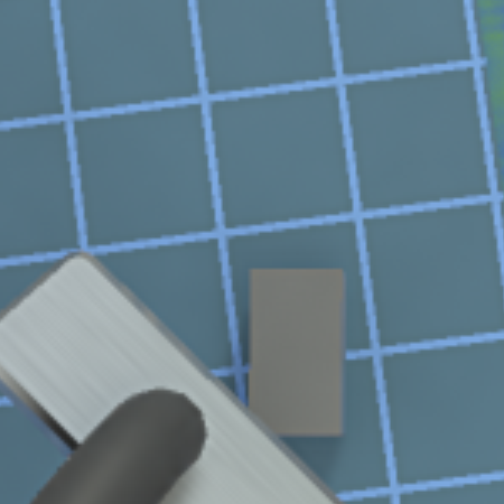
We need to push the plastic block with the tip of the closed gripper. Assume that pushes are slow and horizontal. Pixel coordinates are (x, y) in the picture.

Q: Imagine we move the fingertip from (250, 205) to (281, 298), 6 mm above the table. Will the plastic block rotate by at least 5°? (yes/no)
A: no
